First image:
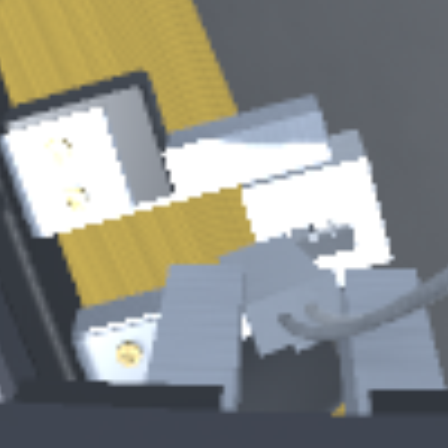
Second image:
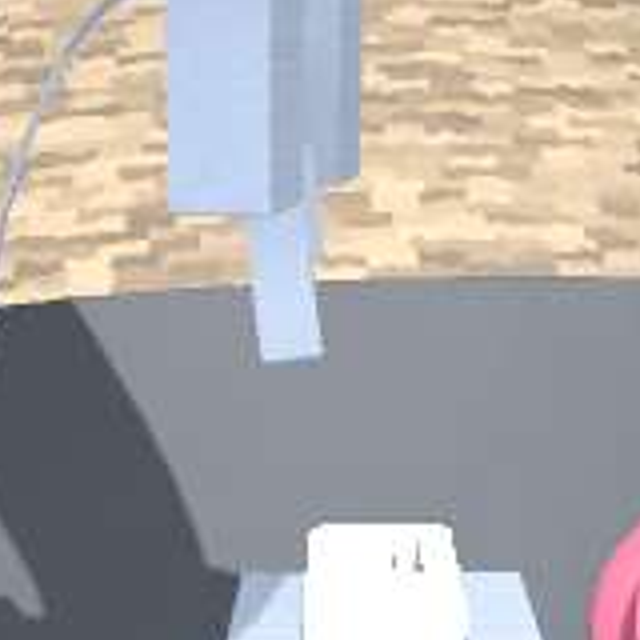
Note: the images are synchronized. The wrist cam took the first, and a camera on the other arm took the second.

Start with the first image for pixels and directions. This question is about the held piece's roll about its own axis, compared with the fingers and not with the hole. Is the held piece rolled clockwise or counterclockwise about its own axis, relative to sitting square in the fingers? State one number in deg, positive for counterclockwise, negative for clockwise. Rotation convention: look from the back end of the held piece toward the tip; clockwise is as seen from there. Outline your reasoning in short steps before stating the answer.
Across its tip, its midline runs from [224, 276] to [290, 251]
Square in the fingers, that would run from [222, 265] to [292, 262]
So it's rolled about 19° counterclockwise
=> +19
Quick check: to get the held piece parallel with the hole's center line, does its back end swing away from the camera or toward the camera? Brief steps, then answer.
Tip at [257, 263]
20 mm back along its center line: [296, 311]
If it were straight, that would be at [260, 343]
The difference has a component of 24.6 px toward the camera
At about 8.14 px/mm, that's 24.6 / 8.14 = 3.0 mm
Its back end leans asin(3.0 / 20) = 9° that way, so its tip points away from the camera
=> Away
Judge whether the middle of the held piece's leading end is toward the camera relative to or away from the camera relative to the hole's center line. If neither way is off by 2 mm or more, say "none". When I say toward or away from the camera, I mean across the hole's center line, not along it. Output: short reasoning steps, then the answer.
The first image: tip at [257, 263], hole at [323, 239]
The second image: tip at [294, 357], hole at [395, 552]
Let g be the gap along the axis, d the offset away from the first image's camera, and s the offset to the right in the first image
s ≈ -9.4 mm
In the first image it looks 1.6 mm out along the axis: 0.41 g + 0.91 d + 0.07 s = 1.6
In the second image it looks 18.4 mm out along the axis: 0.88 g - 0.05 d + 0.47 s = 18.4
Solving: g = 25.4 mm, d = -9.0 mm
=> Toward
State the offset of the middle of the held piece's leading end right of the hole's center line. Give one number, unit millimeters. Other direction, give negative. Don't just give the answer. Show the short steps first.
Tip at [257, 263], hole at [323, 239]
Gap along the axis ≈ 25.5 mm
Pushed straight in, it lands at [255, 189]
Its miss has a component of 62.8 px left
Scale that way ≈ 6.7 px/mm
Offset = 62.8 / 6.7 = 9.4 mm
=> -9.4
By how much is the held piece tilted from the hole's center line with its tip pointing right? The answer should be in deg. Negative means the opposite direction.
-12
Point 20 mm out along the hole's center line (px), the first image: [334, 300]
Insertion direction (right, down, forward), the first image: [-0.02, -0.39, 0.92]
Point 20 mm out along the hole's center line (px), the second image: [398, 385]
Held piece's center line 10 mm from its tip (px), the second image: [281, 254]
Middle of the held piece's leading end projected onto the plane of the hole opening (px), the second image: [301, 587]
